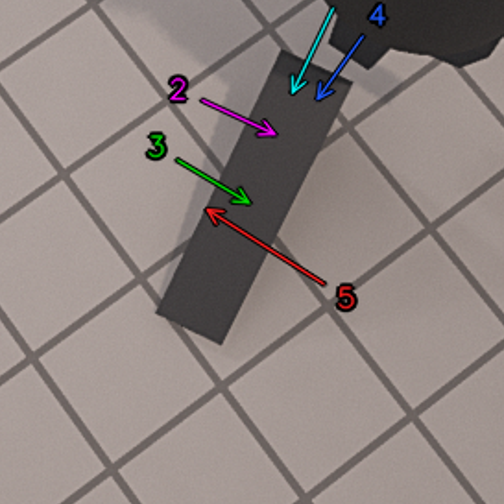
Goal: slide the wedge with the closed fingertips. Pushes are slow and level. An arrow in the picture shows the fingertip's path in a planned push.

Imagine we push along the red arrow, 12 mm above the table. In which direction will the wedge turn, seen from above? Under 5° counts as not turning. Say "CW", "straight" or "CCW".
CW
